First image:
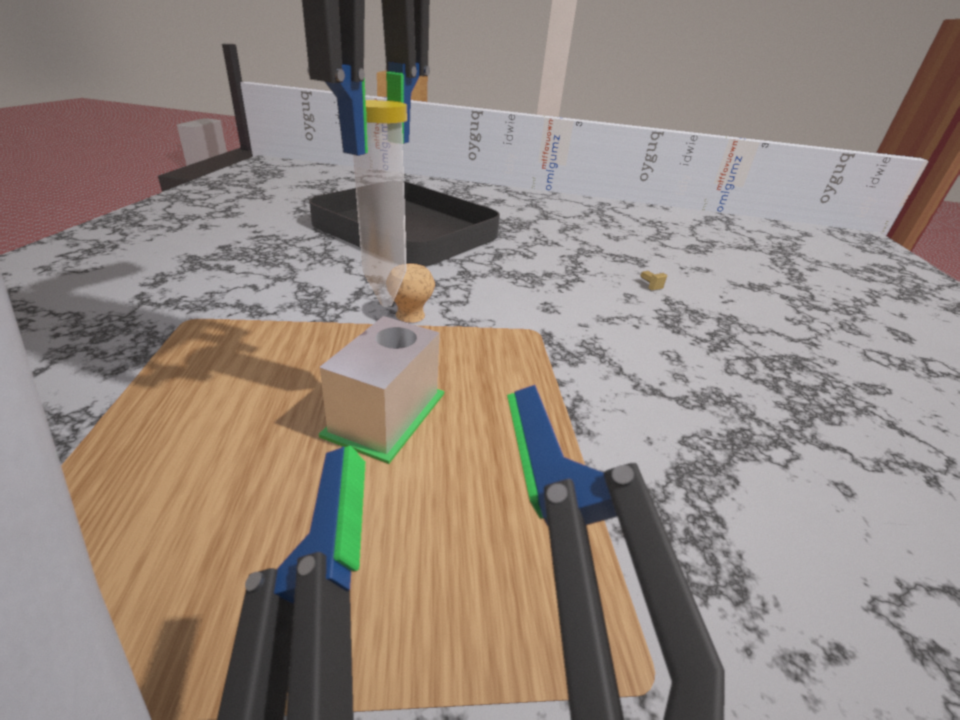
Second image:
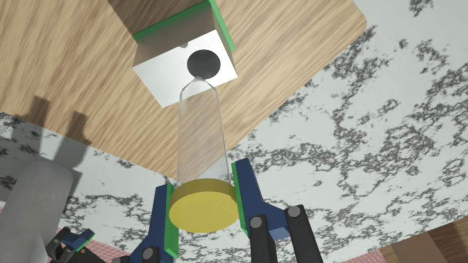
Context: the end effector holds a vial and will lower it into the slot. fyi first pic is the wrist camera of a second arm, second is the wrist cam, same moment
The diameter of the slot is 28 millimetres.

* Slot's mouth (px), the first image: (396, 337)
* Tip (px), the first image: (386, 304)
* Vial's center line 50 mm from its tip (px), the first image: (382, 228)
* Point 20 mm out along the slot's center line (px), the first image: (395, 311)
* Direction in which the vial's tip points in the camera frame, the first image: [-0.05, 0.84, 0.54]
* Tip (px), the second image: (198, 80)
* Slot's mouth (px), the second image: (204, 65)
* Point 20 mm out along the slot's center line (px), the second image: (205, 78)
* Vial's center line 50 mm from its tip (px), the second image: (200, 122)
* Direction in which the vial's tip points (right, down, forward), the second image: [-0.11, -0.66, 0.74]
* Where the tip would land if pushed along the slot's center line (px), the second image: (197, 62)
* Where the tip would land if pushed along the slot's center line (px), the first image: (387, 338)

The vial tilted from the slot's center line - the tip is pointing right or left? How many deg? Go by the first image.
Right, 1°

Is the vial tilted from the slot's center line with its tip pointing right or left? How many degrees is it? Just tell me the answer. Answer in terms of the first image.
Right, 1°

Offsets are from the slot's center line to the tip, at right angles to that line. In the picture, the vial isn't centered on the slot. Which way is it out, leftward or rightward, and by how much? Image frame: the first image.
Leftward, 5.9 mm

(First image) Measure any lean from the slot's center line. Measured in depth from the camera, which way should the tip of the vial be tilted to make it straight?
Away from the camera
